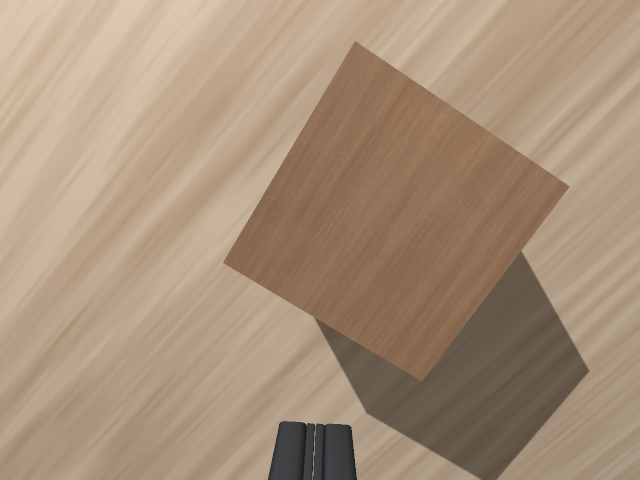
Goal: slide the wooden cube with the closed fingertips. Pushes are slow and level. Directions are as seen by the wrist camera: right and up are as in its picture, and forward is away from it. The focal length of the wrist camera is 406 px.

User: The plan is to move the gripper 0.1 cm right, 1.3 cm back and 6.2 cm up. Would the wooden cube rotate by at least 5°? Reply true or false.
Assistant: true

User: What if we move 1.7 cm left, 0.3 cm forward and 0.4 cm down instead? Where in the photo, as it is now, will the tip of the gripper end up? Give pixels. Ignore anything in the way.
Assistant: (257, 439)

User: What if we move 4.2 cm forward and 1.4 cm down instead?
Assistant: (316, 416)

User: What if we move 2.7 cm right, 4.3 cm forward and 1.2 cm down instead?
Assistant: (384, 410)

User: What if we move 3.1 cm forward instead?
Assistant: (316, 390)

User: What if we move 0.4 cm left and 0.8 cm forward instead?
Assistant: (301, 420)

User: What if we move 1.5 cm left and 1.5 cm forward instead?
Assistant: (268, 410)

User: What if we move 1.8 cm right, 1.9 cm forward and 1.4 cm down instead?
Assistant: (369, 446)
